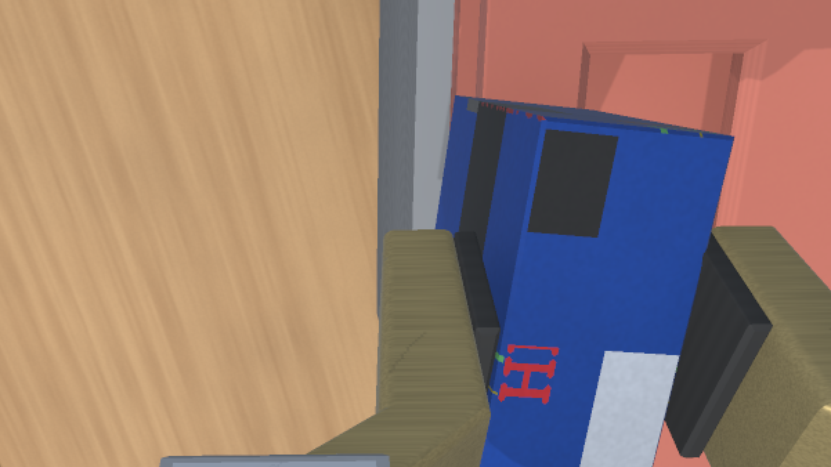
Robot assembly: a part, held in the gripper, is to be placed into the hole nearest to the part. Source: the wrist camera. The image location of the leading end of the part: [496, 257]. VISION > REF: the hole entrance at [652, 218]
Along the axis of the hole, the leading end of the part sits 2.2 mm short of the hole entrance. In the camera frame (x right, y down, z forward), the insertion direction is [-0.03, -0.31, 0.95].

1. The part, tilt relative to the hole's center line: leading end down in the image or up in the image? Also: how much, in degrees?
Down, 3 degrees

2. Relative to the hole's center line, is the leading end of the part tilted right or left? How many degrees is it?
Left, 4 degrees

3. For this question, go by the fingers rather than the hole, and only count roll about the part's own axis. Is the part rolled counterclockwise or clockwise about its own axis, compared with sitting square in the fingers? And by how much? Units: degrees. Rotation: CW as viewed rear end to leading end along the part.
Clockwise, 7 degrees

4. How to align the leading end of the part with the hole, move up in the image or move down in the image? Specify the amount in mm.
Up, 5 mm

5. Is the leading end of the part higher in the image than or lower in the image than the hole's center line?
Lower

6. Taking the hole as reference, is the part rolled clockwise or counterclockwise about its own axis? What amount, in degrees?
Clockwise, 7 degrees

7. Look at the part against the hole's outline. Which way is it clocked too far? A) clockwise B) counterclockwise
A

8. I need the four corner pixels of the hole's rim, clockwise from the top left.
[595, 56], [752, 53], [701, 359], [564, 362]

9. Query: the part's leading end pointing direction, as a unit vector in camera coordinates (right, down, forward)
[-0.10, -0.26, 0.96]

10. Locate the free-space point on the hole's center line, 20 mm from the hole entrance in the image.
[724, 263]

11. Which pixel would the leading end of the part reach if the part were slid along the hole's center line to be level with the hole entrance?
[493, 253]

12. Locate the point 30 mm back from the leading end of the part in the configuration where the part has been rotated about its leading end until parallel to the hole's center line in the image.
[565, 348]
